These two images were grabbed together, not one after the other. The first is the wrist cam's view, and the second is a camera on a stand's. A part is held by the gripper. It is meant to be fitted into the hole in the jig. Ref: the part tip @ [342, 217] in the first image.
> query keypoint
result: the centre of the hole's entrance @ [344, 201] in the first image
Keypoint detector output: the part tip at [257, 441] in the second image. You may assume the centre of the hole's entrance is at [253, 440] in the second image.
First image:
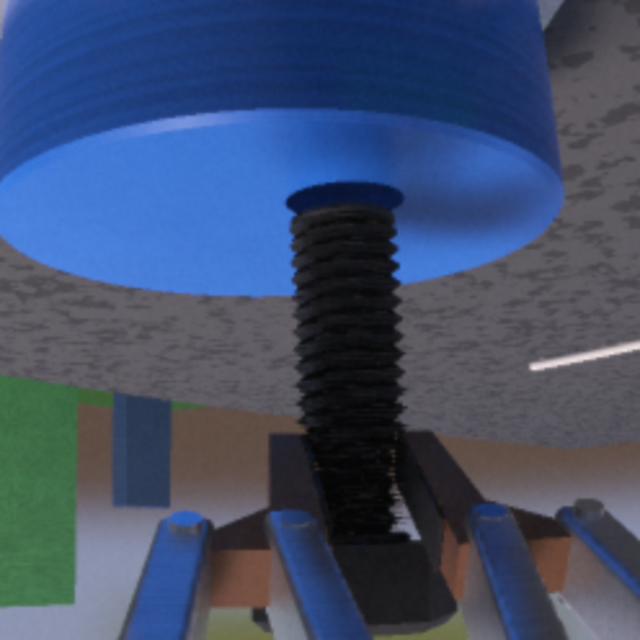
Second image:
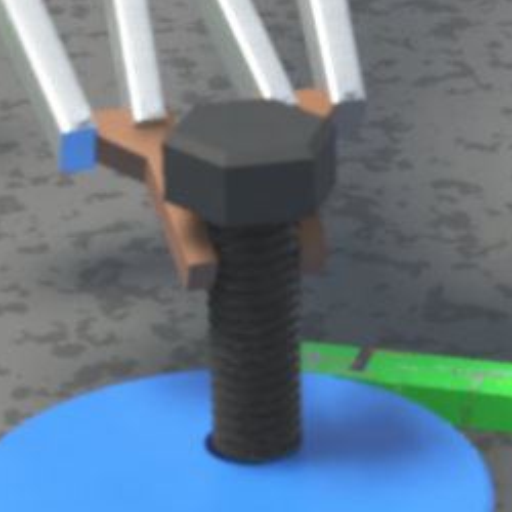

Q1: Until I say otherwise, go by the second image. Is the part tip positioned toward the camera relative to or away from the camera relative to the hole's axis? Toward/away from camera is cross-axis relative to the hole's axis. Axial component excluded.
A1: Toward
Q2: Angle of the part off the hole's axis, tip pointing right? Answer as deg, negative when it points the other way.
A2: -0.7
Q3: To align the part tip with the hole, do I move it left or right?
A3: Left
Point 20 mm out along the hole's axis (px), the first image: [349, 310]
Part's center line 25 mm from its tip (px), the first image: [349, 353]
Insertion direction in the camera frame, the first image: [0.00, -0.96, 0.27]
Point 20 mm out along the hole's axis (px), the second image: [250, 359]
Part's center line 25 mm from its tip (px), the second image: [255, 338]
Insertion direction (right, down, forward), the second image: [-0.04, 0.88, 0.47]
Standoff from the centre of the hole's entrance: 2 mm
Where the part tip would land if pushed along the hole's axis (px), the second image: [258, 448]
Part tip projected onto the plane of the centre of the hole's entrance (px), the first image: [341, 207]
